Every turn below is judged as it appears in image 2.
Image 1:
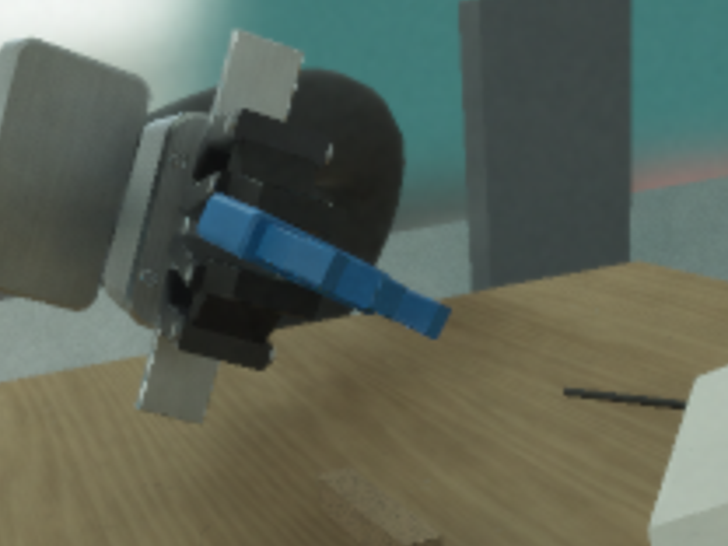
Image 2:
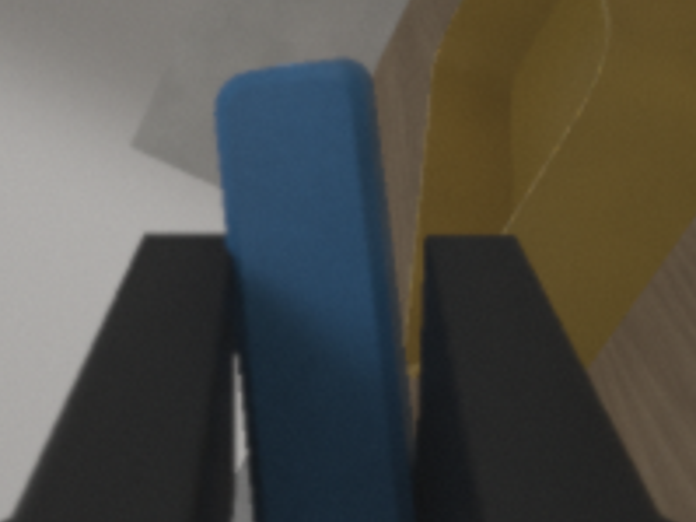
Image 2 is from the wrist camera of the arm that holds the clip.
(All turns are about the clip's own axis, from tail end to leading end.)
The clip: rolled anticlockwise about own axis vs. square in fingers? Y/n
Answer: yes
